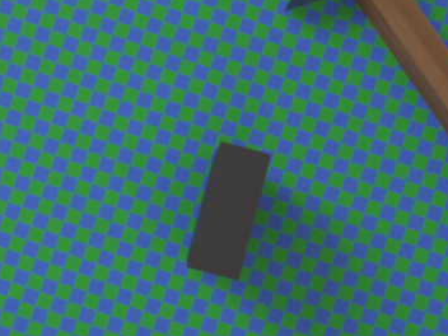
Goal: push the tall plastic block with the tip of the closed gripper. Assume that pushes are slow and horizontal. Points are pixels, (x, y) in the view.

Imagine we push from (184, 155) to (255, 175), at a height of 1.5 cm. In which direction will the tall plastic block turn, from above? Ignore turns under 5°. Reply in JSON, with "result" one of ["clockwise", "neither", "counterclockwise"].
{"result": "clockwise"}
